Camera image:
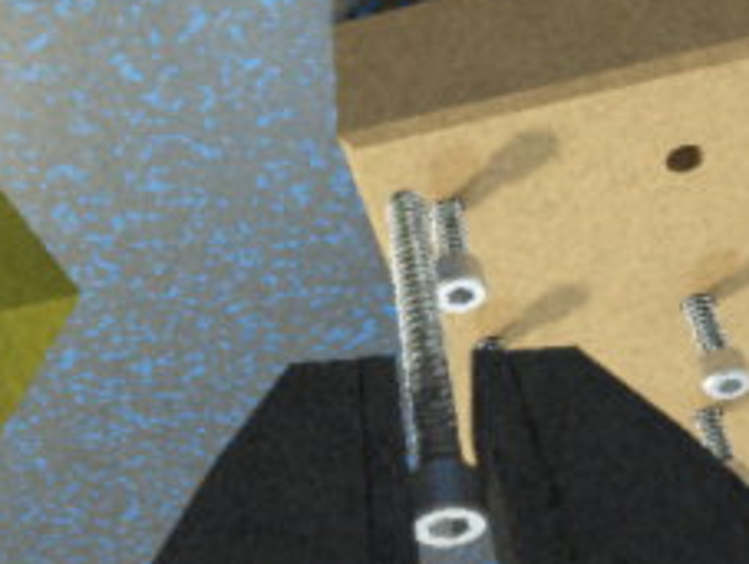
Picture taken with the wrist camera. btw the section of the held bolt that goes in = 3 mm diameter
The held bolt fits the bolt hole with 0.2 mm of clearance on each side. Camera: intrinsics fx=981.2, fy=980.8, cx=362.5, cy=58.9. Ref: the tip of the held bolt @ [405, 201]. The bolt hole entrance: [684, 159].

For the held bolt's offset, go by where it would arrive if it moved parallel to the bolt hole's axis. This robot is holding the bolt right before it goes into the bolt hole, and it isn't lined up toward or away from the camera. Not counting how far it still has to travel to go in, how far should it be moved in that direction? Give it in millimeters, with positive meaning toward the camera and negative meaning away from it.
-13.7 mm
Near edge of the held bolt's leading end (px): [399, 189]
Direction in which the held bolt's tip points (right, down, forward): [-0.06, -0.61, 0.79]
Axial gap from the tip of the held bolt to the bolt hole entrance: 9.4 mm
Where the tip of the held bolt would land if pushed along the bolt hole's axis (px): [395, 119]
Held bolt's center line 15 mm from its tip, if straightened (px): [425, 372]
